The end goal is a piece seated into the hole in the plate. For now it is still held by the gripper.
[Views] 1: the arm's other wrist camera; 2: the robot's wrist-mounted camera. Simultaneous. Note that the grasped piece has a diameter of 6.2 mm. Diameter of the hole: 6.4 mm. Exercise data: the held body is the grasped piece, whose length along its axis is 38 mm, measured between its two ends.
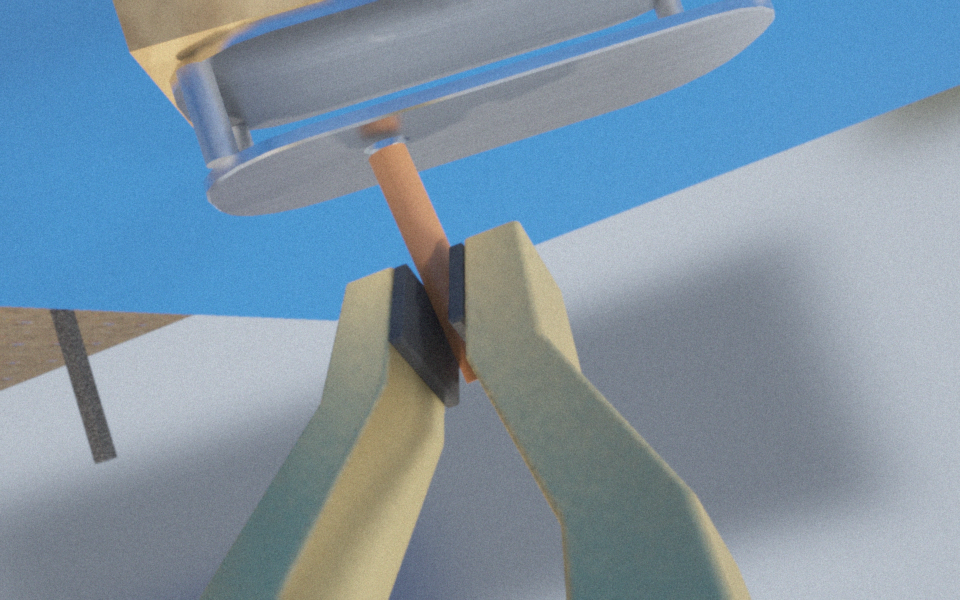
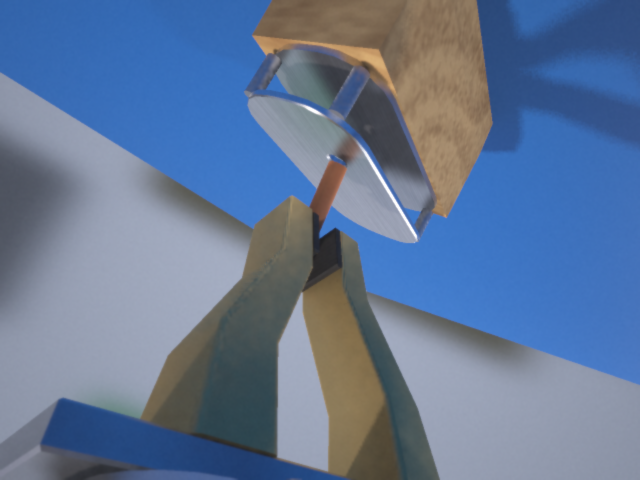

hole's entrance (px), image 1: [386, 145]

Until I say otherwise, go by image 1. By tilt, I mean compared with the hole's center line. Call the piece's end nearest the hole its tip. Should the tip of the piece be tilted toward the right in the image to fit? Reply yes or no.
yes

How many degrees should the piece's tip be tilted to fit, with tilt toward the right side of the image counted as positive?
5°

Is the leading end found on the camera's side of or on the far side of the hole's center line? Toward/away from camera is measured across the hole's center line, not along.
camera's side
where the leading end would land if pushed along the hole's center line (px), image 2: [340, 161]
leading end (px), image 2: [337, 165]
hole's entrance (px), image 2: [336, 161]
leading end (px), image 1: [386, 152]
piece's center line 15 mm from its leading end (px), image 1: [425, 240]
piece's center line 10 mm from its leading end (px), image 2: [325, 194]
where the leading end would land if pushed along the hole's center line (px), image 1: [383, 143]
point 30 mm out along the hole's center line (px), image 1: [448, 326]
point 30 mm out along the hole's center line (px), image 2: [289, 243]

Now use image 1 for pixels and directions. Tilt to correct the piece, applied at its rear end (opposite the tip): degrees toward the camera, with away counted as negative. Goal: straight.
-4°

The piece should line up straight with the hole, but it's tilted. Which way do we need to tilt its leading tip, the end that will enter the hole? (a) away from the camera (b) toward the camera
b
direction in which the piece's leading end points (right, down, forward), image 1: [-0.41, -0.91, 0.09]
